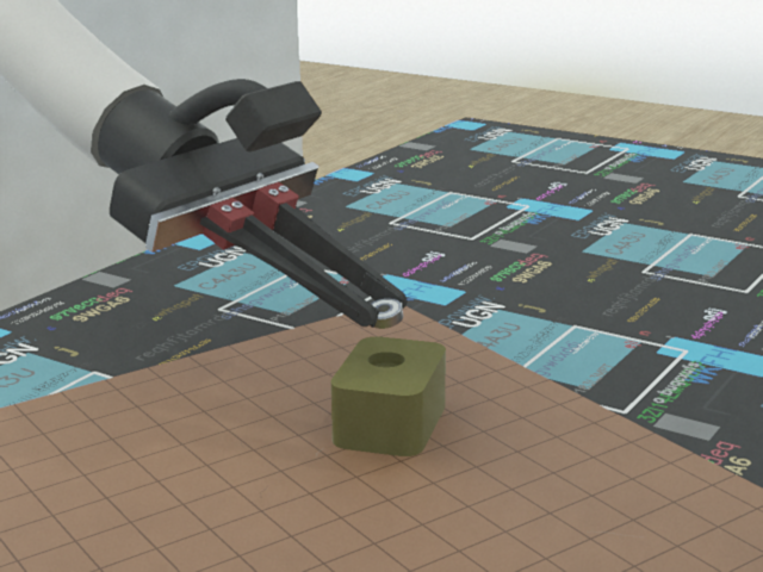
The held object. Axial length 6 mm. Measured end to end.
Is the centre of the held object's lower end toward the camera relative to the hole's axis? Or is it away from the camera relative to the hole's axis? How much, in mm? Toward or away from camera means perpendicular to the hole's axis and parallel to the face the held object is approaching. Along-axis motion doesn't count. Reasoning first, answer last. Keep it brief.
Bottom at (385, 318), hole at (386, 359)
Gap along the axis ≈ 22.5 mm
Pushed straight in, it lands at (386, 358)
Its miss has a component of 1.4 px away from the camera
Scale that way ≈ 0.8 px/mm
Offset = 1.4 / 0.8 = 1.7 mm
So: Away, 1.7 mm
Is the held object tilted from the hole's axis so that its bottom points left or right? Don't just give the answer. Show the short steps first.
Bottom at (385, 318)
10 mm back along its center line: (382, 302)
If it were straight, that would be at (385, 300)
The difference has a component of 3.0 px left
At about 1.95 px/mm, that's 3.0 / 1.95 = 1.5 mm
Its top leans asin(1.5 / 10) = 9° that way, so its bottom points right
So: Right
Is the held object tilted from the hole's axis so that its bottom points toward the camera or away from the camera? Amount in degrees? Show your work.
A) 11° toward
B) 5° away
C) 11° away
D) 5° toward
Bottom at (385, 318)
10 mm back along its center line: (382, 302)
If it were straight, that would be at (385, 300)
The difference has a component of 1.4 px toward the camera
At about 0.73 px/mm, that's 1.4 / 0.73 = 1.9 mm
Its top leans asin(1.9 / 10) = 11° that way, so its bottom points away from the camera
So: C
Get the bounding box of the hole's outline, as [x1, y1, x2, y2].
[367, 352, 404, 367]
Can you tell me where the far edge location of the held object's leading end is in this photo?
(385, 308)
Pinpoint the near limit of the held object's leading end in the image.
(386, 328)
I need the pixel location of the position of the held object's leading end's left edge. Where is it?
(368, 320)
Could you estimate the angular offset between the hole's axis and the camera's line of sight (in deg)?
66°
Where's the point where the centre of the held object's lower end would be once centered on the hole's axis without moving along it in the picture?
(386, 319)
